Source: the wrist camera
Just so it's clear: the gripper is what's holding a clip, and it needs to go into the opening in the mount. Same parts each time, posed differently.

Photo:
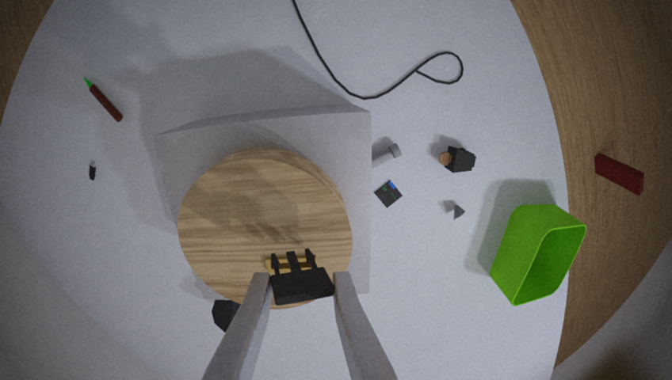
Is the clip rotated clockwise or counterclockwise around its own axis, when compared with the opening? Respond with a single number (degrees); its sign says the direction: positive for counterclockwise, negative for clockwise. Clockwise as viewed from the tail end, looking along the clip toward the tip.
-4
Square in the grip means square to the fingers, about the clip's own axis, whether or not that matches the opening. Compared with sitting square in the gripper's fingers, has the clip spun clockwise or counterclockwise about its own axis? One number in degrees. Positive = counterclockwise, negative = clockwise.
0

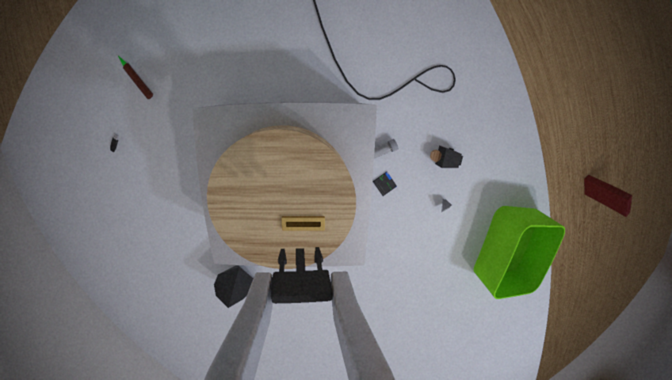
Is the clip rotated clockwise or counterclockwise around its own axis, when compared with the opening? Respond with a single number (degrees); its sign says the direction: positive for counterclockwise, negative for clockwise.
1
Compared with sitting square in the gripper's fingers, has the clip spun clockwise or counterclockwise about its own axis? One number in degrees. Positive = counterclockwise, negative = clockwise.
0

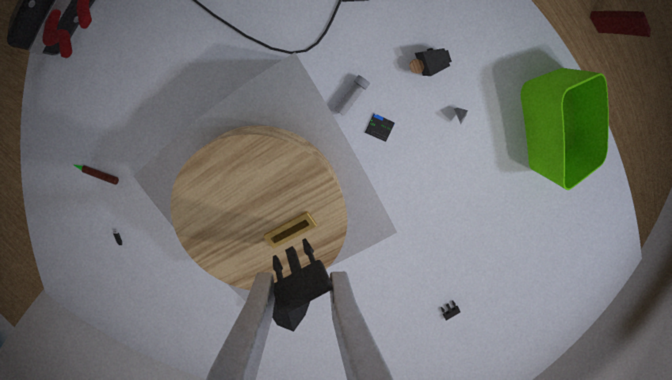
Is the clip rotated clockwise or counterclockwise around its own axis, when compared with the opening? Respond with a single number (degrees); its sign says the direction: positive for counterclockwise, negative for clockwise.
-4
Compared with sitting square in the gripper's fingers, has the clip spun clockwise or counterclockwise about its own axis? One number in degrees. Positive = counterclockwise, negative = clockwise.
26

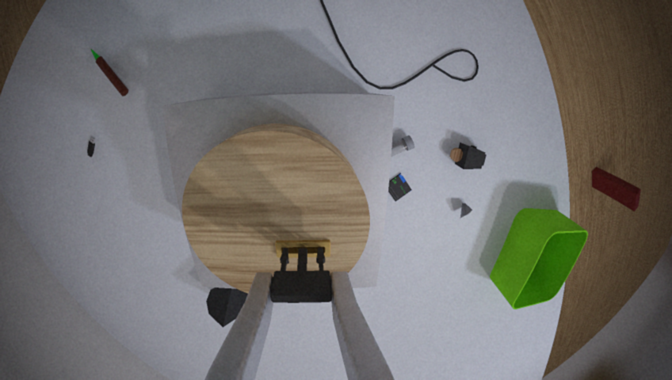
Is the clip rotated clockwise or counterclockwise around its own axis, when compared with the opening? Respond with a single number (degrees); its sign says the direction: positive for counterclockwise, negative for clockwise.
0
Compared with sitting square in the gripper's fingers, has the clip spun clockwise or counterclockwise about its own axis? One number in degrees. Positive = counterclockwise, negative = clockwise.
0

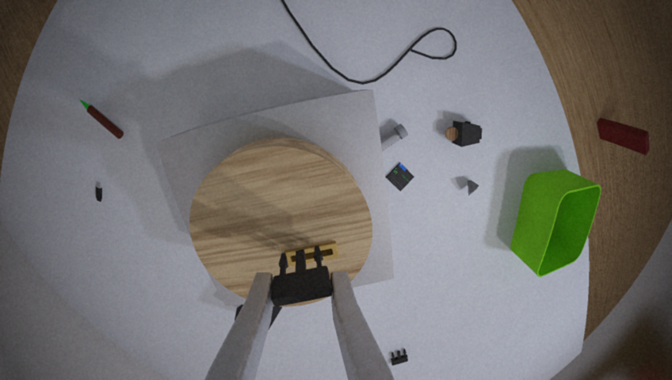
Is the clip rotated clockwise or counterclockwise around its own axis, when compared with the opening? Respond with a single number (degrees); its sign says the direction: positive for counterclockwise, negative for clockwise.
1
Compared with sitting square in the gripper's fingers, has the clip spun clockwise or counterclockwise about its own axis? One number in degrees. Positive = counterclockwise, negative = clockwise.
12

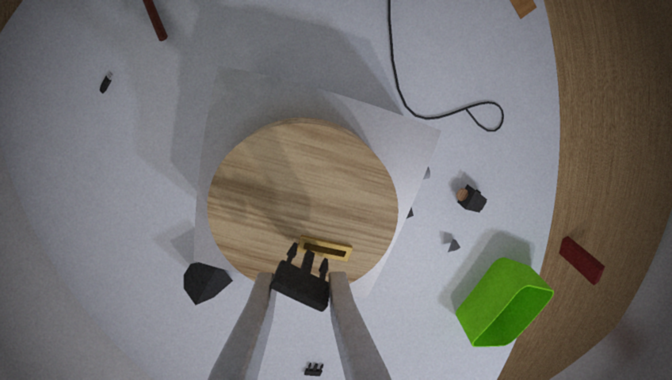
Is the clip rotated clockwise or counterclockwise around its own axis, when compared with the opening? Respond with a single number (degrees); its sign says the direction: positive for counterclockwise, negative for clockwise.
-12
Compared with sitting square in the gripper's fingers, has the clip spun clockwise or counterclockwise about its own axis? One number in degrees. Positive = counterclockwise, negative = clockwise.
-29

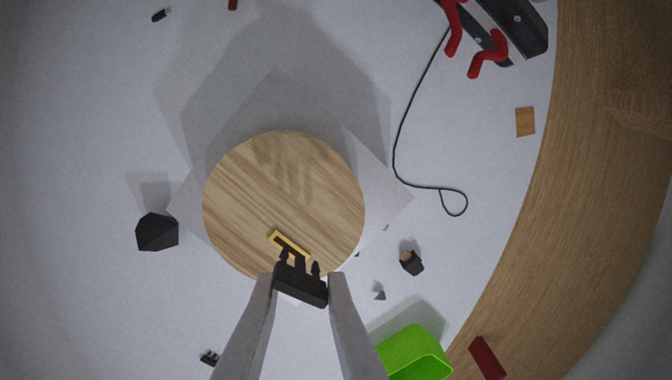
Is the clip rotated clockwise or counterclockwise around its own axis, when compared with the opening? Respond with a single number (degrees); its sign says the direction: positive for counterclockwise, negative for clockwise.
12
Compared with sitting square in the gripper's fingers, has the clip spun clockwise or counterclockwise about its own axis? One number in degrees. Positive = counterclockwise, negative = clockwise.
-31

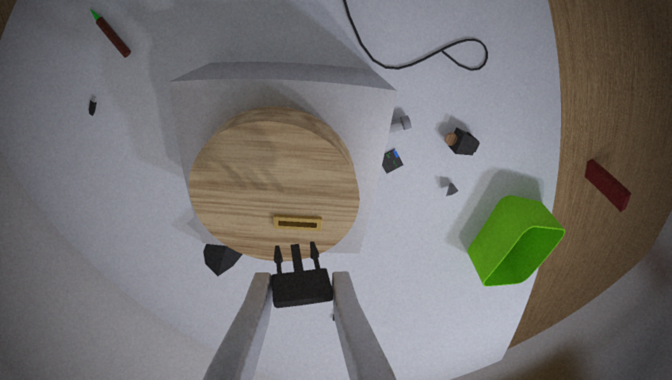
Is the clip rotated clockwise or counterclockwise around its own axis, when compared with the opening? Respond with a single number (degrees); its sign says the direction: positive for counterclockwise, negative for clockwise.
5
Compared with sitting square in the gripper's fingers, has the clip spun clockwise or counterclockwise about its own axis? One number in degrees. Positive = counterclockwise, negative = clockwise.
0
